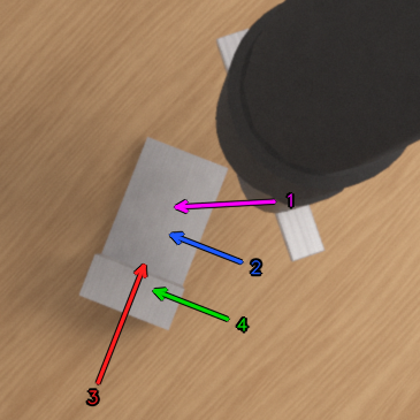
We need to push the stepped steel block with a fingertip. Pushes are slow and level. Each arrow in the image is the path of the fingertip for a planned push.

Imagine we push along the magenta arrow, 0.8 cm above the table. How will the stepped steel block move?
It slides, and turns counterclockwise by about 25° (seen from above).
